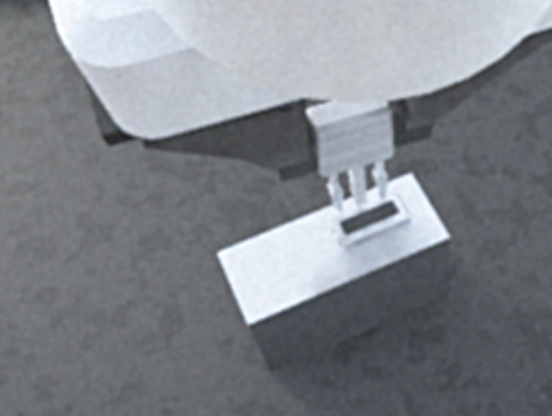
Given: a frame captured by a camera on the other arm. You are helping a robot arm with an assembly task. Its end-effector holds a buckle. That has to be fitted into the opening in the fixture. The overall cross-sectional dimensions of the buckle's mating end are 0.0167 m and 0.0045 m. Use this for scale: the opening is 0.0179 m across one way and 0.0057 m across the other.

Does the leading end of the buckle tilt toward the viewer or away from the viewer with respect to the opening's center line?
Away
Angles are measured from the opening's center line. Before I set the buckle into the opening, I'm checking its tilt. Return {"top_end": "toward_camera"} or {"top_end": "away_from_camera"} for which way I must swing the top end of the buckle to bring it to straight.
{"top_end": "away_from_camera"}
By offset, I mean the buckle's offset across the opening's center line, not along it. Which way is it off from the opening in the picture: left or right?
Left
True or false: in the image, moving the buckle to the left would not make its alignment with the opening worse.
False
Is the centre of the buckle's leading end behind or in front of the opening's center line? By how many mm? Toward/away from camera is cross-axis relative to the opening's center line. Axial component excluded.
Behind, 4.5 mm
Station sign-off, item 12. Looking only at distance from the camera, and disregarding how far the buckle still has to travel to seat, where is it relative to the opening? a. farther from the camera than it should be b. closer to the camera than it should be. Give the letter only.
a
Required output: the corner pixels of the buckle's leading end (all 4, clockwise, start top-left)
(332, 200), (381, 185), (386, 198), (337, 213)
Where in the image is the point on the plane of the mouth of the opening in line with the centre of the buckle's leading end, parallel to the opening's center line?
(360, 206)
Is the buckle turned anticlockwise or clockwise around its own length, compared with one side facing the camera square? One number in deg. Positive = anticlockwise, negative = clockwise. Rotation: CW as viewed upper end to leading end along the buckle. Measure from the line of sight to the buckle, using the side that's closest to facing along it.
12.1
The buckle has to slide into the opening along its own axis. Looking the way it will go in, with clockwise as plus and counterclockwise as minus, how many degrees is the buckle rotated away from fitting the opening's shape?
+6.2°
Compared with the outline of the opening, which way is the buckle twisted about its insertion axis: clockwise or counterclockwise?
It's twisted clockwise.
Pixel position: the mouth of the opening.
(369, 217)
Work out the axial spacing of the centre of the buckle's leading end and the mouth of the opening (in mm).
3.5 mm
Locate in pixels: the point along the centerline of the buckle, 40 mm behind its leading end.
(350, 121)
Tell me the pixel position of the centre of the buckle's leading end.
(359, 199)
